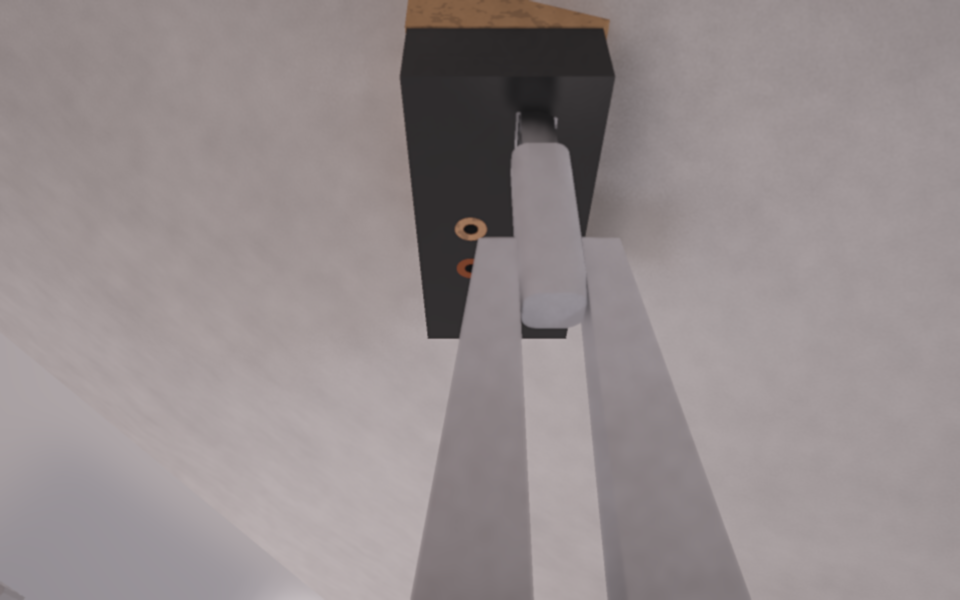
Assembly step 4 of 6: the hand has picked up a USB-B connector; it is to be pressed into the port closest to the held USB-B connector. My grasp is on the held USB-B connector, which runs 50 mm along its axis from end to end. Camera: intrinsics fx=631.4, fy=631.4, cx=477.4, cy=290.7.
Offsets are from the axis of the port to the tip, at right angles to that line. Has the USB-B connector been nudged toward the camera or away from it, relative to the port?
Toward it

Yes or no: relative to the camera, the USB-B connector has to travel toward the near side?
No
